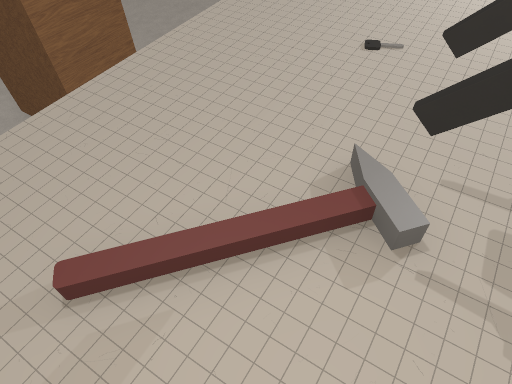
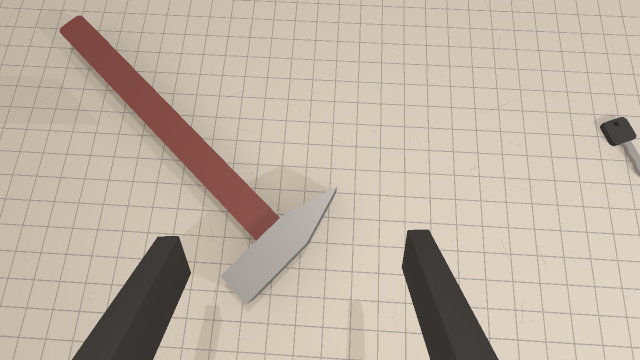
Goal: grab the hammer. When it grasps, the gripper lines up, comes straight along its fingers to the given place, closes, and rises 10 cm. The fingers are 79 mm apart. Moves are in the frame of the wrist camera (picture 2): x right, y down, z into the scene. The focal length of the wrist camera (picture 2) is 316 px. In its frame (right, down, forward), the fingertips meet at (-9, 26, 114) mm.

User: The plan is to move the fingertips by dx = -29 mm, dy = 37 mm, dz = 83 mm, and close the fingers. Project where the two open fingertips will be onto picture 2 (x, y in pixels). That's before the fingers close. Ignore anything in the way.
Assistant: (195, 282) and (322, 279)

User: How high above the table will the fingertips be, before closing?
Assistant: 18 mm

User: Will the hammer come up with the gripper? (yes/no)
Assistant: no

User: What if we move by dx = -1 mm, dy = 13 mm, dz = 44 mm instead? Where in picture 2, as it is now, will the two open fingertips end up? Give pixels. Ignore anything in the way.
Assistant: (221, 260) and (379, 256)

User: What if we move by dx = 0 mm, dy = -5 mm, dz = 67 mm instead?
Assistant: (235, 219) and (372, 215)
